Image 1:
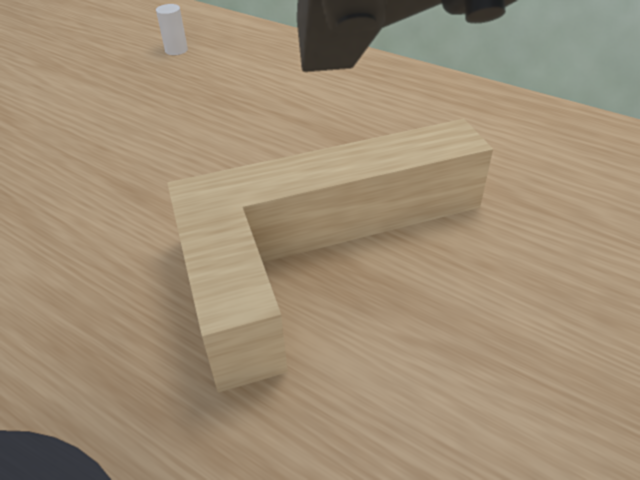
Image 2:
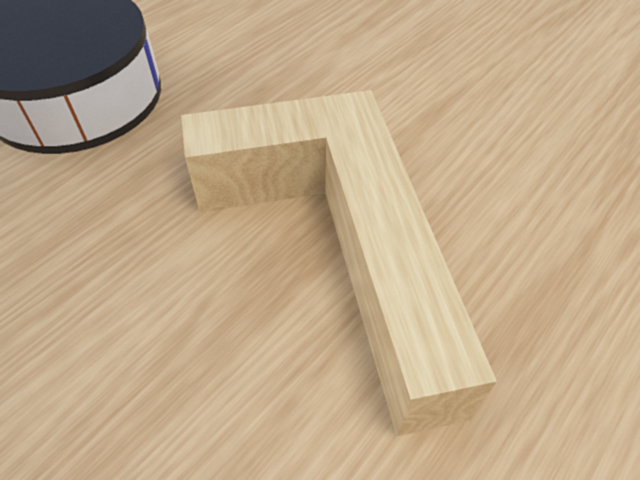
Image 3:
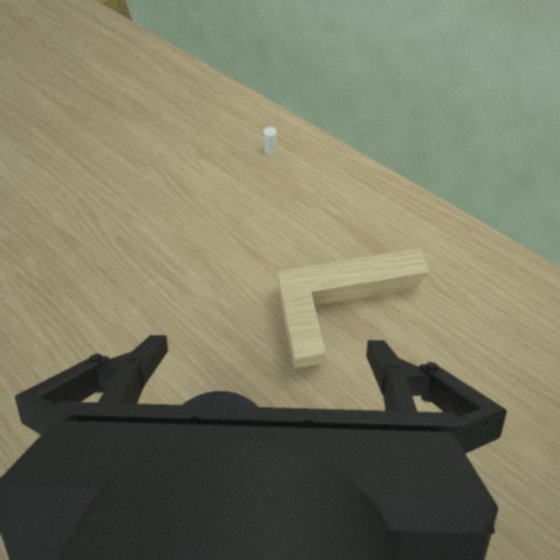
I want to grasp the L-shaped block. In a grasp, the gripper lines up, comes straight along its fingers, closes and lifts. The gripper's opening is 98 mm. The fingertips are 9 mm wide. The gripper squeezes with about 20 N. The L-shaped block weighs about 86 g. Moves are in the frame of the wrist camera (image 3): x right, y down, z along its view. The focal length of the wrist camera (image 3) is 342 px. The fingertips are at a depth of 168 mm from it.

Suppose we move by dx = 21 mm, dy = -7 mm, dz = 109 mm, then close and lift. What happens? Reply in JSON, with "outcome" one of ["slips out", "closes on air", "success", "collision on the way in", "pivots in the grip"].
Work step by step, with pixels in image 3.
Open fingertips: (237, 309) and (358, 312)
Their height above the table: 36 mm
Way in: clear.
Between the pads: nothing. They close 2 mm short of it.
Answer: {"outcome": "closes on air"}
